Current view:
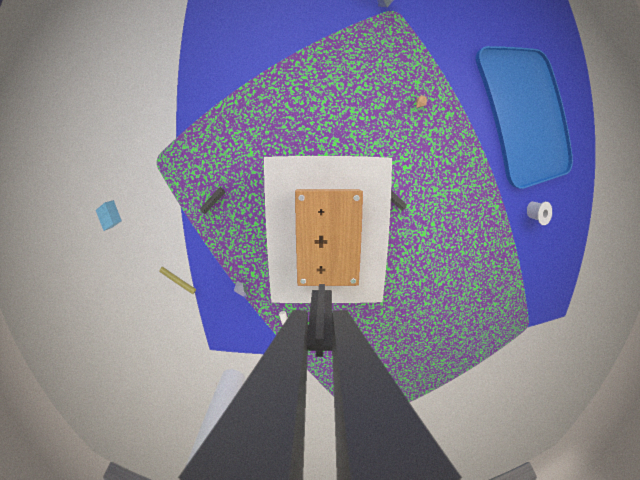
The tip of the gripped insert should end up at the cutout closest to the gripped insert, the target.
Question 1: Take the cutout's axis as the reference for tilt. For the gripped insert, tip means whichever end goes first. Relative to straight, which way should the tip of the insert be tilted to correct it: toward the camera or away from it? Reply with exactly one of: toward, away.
away
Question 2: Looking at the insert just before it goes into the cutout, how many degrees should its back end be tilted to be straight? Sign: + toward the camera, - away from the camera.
+5°
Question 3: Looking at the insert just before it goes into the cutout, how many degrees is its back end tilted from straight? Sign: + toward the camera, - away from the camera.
-5°
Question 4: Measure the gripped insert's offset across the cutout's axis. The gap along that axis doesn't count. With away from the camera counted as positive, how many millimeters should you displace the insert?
-2.5 mm
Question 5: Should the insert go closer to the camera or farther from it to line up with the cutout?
Closer
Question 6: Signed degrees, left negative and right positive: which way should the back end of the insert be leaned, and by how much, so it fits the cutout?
+2°
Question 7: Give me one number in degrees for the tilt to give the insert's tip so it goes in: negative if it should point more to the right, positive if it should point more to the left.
+2°
